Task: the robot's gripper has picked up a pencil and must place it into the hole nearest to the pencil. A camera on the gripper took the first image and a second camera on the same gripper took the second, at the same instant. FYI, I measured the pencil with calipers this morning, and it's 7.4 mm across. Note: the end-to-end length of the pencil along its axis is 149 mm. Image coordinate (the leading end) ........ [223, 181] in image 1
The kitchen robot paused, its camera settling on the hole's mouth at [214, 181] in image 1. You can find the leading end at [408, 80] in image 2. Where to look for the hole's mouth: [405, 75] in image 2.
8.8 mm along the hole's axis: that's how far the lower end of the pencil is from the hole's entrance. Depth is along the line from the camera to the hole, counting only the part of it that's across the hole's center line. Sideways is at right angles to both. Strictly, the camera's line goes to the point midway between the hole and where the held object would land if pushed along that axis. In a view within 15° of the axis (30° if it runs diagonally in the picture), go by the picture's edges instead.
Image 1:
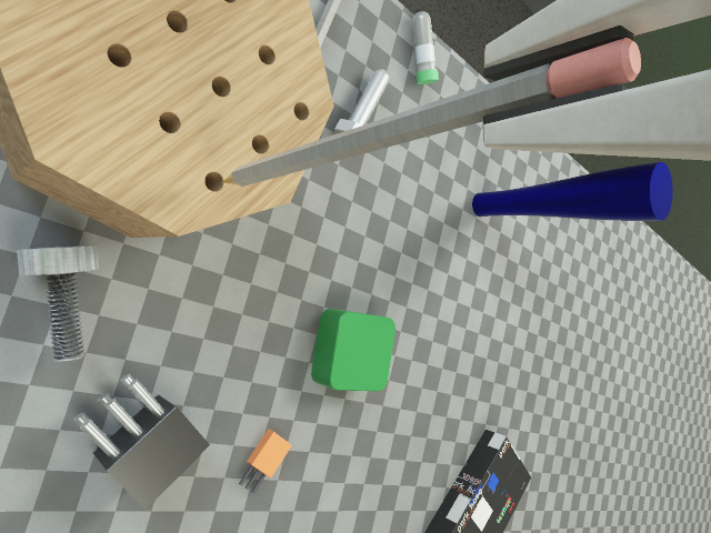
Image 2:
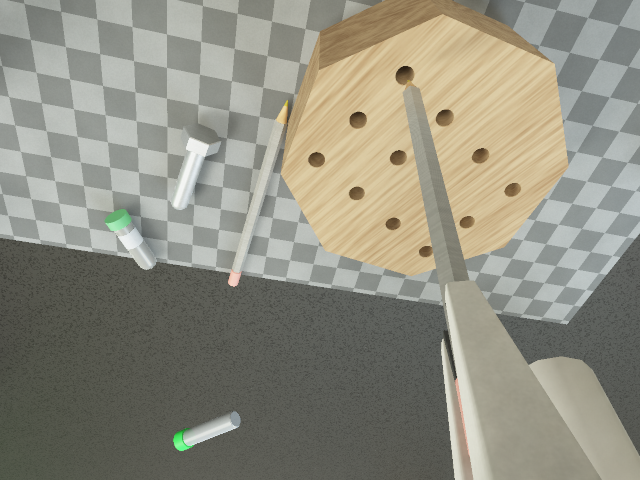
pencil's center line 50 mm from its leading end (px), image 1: [299, 158]
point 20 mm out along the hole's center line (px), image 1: [237, 176]
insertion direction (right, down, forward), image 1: [-0.64, -0.03, 0.77]
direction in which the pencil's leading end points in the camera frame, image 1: [-0.68, 0.02, 0.74]
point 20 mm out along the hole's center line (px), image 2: [412, 93]
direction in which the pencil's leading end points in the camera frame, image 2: [0.04, -0.66, 0.75]
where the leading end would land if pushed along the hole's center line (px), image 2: [405, 73]
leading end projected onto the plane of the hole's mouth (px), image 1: [213, 183]
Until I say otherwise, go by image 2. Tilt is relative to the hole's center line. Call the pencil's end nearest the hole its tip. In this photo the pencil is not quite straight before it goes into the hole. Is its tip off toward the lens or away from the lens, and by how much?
Toward the lens, 2°
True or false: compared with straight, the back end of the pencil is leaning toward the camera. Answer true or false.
false
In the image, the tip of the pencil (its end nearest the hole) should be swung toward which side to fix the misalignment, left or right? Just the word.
left
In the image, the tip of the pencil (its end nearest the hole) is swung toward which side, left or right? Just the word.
right
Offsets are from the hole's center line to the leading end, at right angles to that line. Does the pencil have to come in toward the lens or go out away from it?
out
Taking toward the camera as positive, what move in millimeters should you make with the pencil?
-1 mm
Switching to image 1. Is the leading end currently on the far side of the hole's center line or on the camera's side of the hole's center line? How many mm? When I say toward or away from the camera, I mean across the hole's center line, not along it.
0 mm
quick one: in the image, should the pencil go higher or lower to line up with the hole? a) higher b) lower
a
